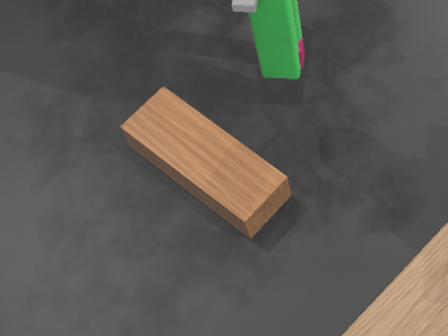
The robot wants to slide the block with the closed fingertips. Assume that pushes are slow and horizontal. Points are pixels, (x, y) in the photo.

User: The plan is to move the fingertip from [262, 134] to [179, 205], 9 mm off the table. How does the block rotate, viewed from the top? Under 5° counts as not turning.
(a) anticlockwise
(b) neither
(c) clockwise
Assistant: c
